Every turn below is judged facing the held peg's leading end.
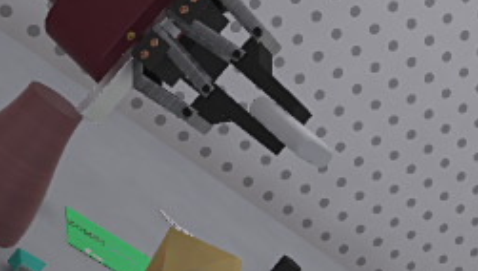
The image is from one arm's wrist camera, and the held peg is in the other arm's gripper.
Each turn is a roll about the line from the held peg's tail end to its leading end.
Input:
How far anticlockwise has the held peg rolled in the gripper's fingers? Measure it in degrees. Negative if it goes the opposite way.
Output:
6
